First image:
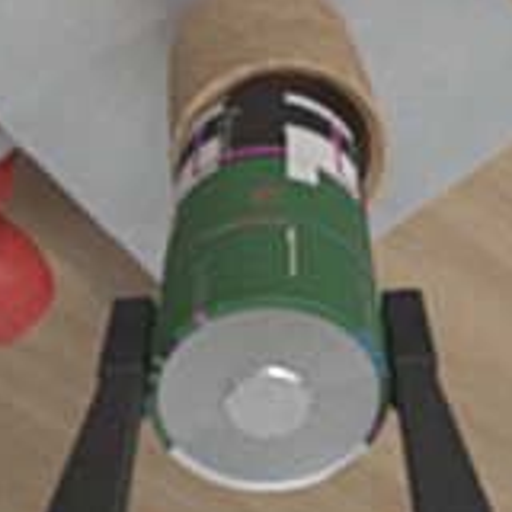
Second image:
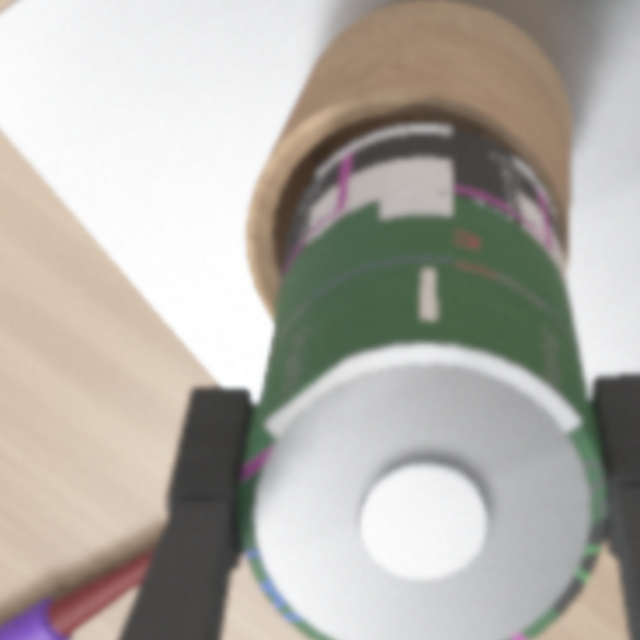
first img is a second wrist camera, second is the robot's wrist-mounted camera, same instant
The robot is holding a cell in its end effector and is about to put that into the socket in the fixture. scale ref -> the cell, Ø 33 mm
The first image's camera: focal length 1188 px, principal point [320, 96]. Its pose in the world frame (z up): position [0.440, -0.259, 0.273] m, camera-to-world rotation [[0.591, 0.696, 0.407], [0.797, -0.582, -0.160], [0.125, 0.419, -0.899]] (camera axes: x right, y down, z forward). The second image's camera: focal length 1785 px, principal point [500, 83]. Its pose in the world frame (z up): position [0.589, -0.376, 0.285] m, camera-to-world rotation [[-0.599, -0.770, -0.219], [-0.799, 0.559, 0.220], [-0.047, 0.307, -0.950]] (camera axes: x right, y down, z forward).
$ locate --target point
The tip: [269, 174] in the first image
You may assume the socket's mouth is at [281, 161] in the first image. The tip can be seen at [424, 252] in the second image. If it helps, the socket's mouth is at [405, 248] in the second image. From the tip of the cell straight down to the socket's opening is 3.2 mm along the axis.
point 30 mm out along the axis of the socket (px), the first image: [299, 249]
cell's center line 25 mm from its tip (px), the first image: [269, 251]
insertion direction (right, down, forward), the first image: [-0.13, -0.42, 0.90]
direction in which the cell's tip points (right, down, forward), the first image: [-0.04, -0.44, 0.90]
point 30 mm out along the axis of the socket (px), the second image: [378, 358]
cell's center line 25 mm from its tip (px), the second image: [424, 341]
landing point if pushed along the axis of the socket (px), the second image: [426, 242]
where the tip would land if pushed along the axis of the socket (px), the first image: [267, 165]
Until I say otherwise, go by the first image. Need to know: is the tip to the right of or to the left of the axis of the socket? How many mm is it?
3 mm left
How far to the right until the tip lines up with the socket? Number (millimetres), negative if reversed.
3
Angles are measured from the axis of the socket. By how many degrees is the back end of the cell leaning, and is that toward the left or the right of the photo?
5°, toward the left.
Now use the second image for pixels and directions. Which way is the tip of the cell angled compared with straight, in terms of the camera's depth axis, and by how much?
Away from the camera, 2°
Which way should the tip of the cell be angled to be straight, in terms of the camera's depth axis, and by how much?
Toward the camera, 2°
